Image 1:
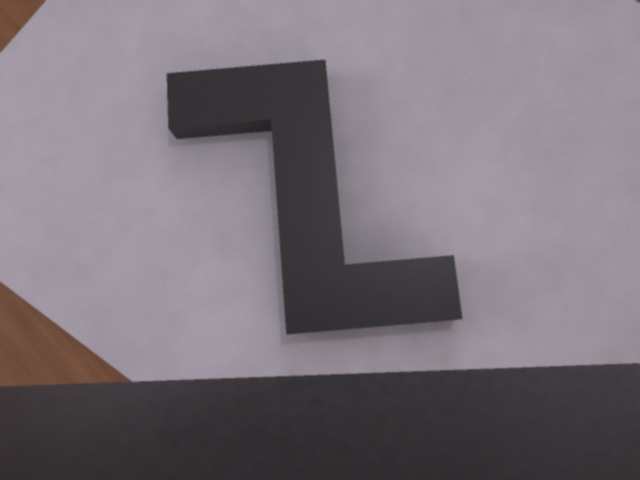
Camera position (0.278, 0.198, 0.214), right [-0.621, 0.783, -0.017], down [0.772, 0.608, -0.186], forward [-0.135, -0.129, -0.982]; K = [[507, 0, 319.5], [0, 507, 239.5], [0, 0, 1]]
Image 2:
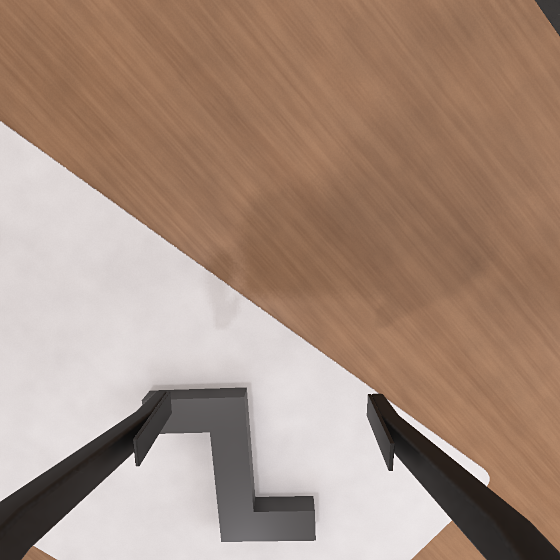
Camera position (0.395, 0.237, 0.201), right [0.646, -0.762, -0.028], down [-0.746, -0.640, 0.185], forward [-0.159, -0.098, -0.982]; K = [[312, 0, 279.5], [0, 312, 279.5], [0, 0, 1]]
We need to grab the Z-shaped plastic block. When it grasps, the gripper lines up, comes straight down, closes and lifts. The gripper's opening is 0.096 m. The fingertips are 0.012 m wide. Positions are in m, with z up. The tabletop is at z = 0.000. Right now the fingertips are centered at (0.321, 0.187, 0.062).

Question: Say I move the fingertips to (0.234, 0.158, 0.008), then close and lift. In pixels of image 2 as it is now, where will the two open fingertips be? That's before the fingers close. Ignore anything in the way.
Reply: (160, 467) and (293, 469)

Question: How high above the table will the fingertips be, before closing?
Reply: 0.008 m

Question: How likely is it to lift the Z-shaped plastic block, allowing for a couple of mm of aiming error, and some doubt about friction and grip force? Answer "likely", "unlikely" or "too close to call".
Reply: likely

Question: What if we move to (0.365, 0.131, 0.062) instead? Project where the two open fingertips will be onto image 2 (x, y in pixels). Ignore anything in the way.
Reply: (315, 409) and (515, 412)

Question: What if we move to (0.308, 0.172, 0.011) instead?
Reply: (205, 385) and (350, 387)
